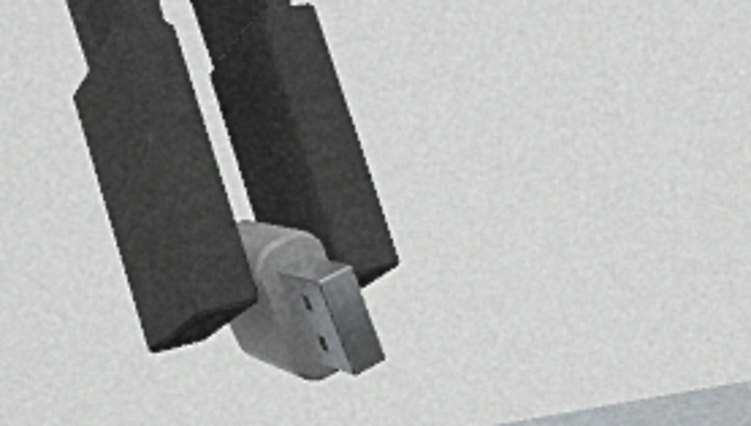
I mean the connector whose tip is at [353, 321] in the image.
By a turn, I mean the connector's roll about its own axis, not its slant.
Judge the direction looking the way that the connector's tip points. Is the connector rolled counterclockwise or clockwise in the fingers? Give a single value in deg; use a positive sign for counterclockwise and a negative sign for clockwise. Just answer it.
-13

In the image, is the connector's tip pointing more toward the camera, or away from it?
toward
